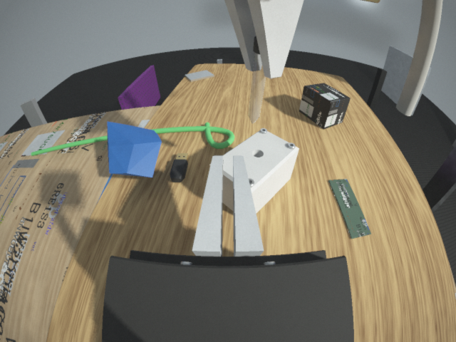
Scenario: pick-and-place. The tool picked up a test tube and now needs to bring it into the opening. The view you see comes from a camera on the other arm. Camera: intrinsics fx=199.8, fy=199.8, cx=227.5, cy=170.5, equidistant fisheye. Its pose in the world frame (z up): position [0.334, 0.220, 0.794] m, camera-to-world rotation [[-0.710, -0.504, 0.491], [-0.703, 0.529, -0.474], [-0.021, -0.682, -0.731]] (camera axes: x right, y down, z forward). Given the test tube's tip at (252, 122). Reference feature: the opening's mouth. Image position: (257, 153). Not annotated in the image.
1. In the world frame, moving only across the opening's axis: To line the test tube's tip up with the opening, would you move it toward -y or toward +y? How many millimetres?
3.0 mm +y

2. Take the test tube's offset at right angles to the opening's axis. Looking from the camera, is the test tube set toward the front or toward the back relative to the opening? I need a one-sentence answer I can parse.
It is set toward the back.

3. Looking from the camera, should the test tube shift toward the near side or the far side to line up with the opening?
Near side

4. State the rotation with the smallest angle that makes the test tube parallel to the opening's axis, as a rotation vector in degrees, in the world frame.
[6, 8, 0]

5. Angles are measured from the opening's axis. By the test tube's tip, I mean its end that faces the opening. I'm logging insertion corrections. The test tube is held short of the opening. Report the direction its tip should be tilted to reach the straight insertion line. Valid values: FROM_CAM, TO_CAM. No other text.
TO_CAM

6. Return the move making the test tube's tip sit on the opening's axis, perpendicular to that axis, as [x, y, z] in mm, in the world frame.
[-9.6, 3.0, 0.0]

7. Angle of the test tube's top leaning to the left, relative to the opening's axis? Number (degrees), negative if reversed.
-4

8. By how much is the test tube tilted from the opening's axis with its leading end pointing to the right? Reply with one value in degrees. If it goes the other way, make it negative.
-4

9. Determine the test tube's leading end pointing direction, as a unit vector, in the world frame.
[0.15, -0.10, -0.98]

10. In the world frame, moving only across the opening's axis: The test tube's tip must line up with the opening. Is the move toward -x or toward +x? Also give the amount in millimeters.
9.6 mm -x

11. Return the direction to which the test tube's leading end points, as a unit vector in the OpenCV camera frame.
[-0.01, 0.55, 0.84]

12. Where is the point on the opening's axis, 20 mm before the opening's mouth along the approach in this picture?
(260, 133)

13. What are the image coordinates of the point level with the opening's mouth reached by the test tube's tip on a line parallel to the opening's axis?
(251, 146)
